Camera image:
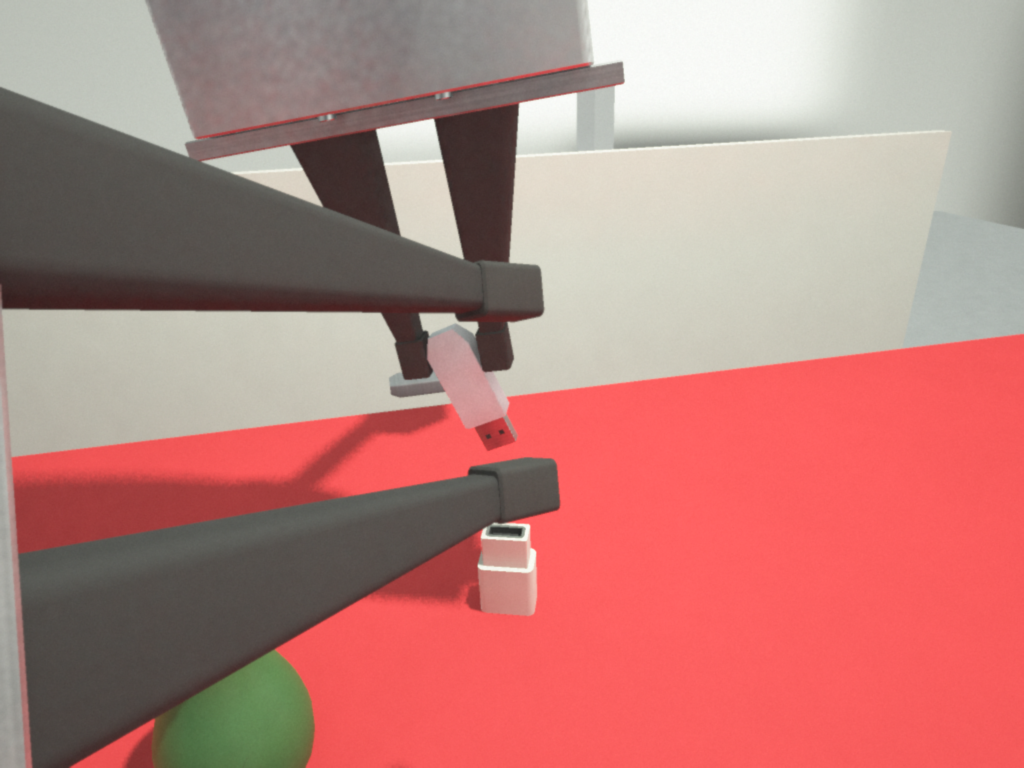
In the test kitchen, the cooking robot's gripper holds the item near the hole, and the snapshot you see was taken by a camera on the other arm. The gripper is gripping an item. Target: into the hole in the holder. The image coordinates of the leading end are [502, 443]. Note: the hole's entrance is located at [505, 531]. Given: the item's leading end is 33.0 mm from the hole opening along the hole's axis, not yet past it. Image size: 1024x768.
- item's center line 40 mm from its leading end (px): [452, 350]
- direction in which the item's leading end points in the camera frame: [0.43, 0.84, 0.34]
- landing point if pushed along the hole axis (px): [506, 517]

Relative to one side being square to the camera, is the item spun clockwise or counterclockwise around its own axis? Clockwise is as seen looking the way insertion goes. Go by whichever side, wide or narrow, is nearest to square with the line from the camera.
clockwise

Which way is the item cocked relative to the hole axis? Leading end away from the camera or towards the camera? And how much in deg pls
towards, 3.6°

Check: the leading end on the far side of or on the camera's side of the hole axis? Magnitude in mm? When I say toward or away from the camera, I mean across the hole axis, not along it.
far side, 8.3 mm

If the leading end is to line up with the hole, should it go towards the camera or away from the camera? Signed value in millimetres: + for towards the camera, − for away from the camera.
+8.3

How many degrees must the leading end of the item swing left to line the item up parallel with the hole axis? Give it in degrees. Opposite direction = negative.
+23.0

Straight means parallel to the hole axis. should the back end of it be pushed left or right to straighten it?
right
